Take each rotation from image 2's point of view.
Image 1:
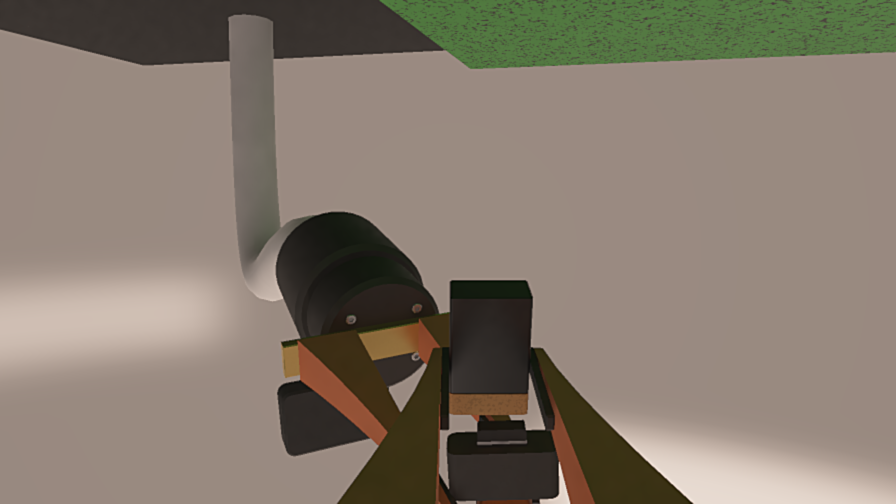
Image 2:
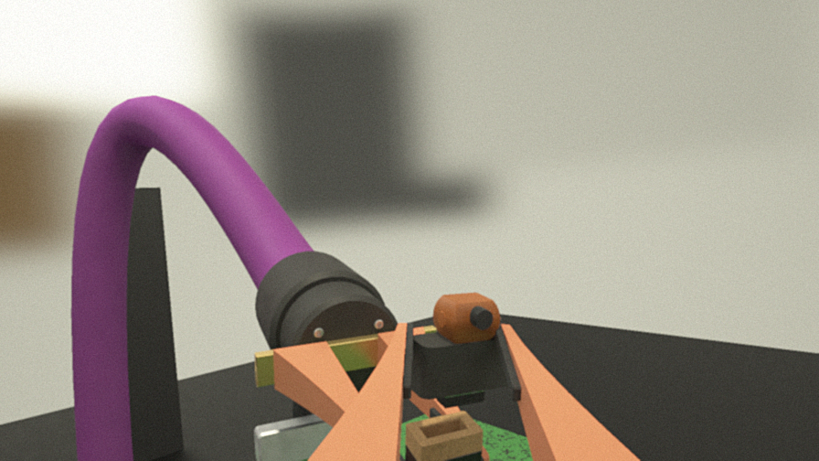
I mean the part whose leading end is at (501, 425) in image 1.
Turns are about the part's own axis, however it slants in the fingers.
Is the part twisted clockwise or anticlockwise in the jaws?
Anticlockwise
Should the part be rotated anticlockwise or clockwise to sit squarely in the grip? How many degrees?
Clockwise, 27°
